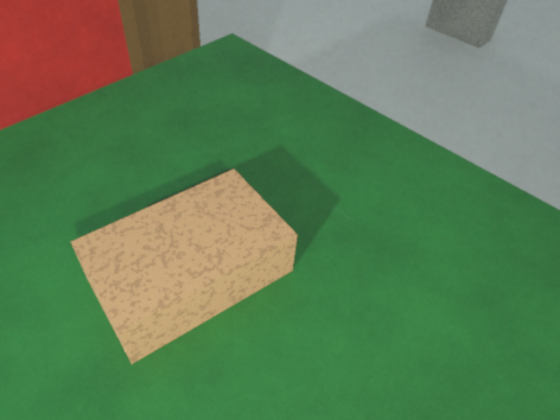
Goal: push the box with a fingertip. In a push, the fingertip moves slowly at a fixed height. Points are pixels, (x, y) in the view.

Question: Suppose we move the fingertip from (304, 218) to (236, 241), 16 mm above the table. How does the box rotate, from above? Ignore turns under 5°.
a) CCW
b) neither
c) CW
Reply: b
